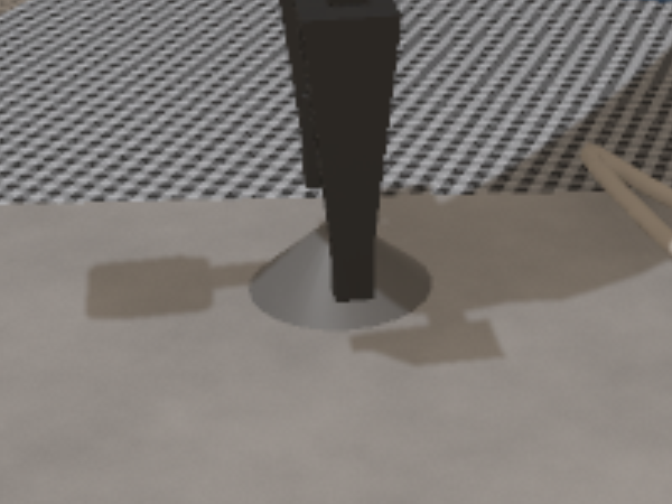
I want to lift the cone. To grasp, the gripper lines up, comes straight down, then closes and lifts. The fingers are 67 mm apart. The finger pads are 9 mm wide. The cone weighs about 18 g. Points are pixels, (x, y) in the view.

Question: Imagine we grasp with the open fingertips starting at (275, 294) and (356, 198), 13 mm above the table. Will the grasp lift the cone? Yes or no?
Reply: No
